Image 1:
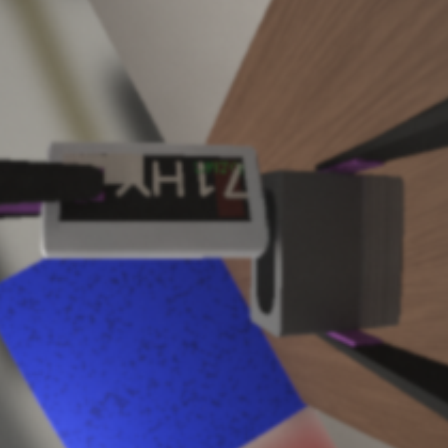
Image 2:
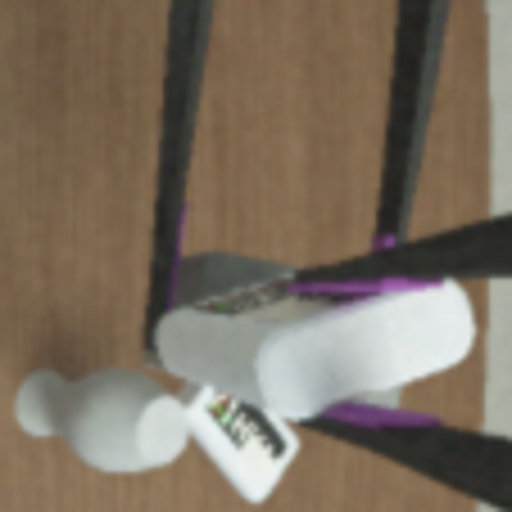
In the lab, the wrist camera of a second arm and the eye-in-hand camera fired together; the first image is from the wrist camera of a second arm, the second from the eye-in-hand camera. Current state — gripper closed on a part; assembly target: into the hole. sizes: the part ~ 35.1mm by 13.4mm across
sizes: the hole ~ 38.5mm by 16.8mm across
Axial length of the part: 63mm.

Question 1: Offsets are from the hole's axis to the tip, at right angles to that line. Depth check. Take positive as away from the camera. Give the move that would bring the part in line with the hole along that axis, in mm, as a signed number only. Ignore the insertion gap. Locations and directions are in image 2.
+15.5
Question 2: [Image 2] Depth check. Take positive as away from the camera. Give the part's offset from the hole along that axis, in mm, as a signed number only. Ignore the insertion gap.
-15.5
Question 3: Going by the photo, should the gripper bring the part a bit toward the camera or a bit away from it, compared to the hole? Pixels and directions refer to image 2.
A bit away from the camera, 15.5 mm.
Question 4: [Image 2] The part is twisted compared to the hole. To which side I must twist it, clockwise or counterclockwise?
Clockwise
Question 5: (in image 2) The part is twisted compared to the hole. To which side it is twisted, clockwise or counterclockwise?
Counterclockwise
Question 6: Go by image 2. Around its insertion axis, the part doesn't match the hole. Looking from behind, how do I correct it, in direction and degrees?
Clockwise by 27°
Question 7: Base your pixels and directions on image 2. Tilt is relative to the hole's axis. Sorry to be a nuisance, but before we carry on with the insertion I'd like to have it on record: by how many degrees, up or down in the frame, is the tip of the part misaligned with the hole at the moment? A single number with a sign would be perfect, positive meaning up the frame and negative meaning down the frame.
+2°
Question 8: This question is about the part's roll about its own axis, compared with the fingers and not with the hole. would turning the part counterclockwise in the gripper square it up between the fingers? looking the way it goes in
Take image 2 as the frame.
no
